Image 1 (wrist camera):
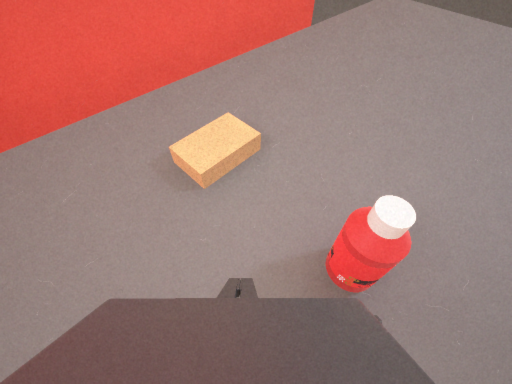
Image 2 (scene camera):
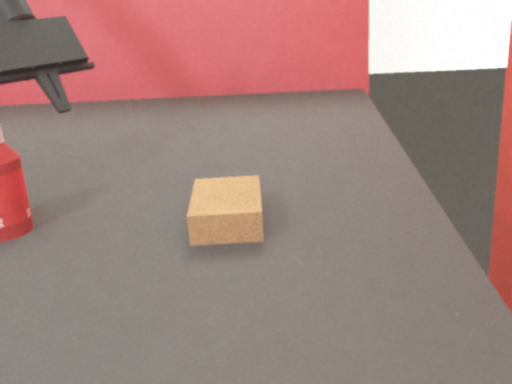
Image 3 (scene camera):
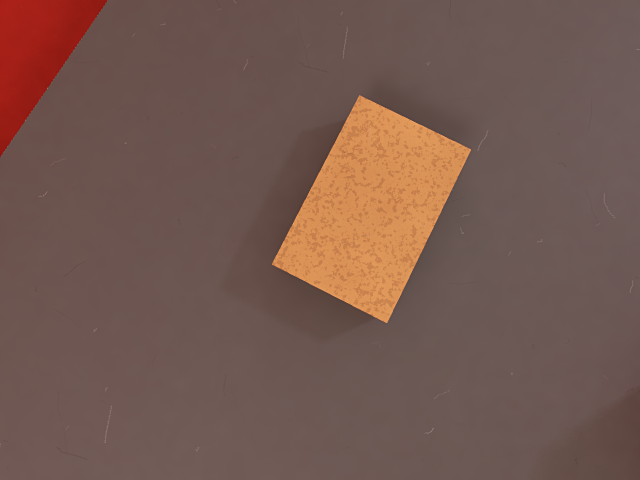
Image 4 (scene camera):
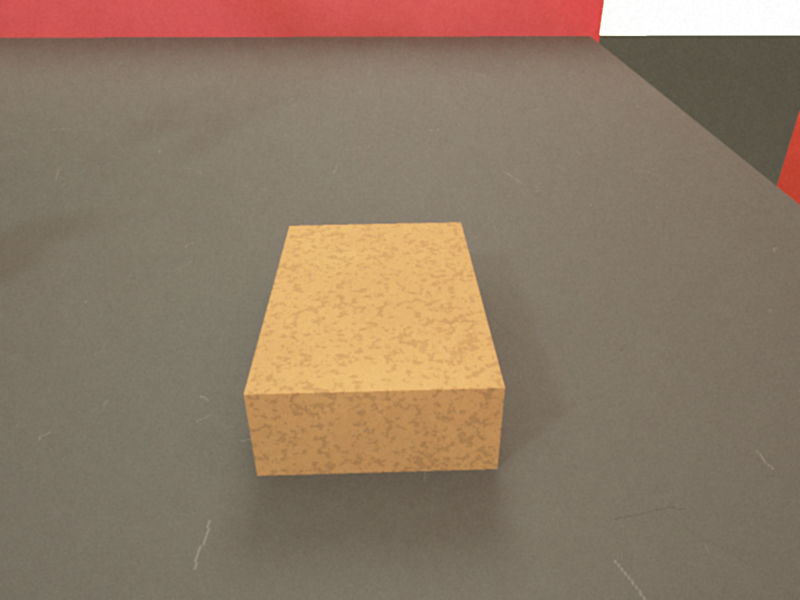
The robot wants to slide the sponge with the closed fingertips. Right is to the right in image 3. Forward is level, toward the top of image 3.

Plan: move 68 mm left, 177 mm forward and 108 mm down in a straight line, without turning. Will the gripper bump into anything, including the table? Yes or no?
Yes
